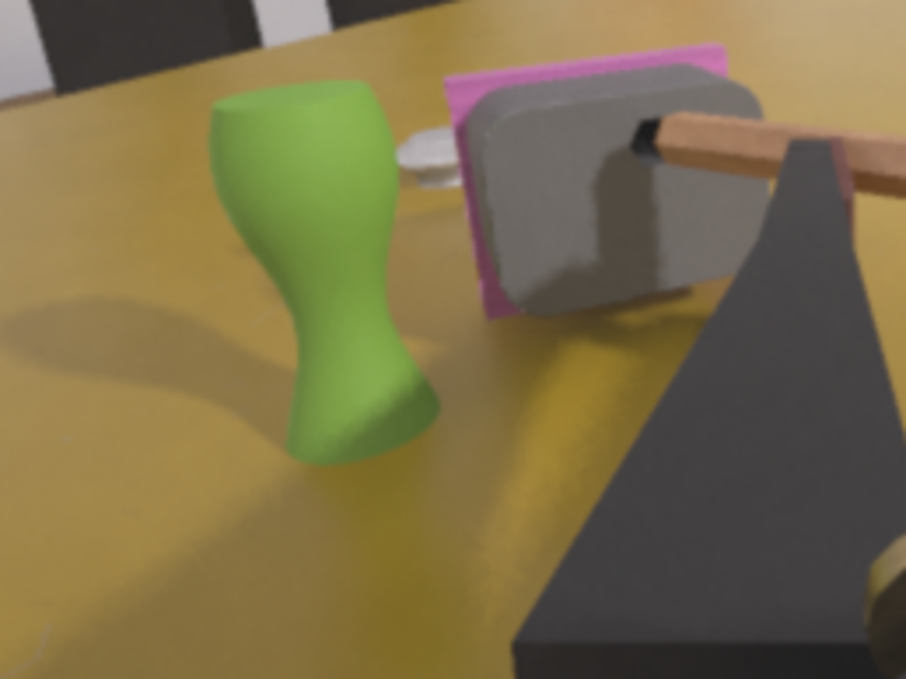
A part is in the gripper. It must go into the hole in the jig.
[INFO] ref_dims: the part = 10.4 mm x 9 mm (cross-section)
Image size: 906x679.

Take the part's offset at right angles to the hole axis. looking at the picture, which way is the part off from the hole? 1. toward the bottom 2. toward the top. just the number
2
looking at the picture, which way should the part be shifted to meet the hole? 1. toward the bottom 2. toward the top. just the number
1
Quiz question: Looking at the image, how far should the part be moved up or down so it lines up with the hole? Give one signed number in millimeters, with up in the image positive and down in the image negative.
-3 mm
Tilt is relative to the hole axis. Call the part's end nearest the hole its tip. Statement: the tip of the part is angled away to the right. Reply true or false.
false
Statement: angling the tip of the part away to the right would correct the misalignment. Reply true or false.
true
